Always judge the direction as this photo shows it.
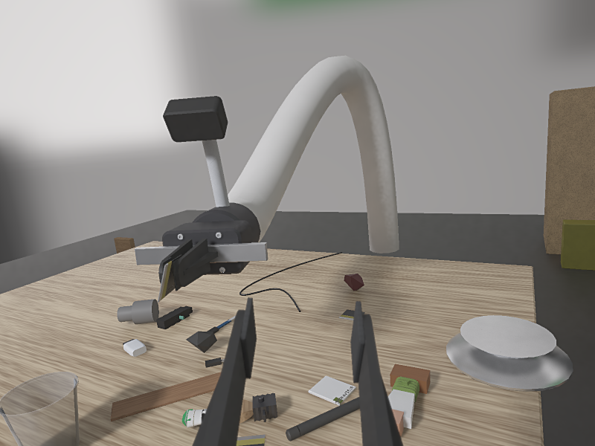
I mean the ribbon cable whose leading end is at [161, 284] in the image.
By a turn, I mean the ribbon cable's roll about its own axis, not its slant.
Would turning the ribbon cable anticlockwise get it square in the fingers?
Yes
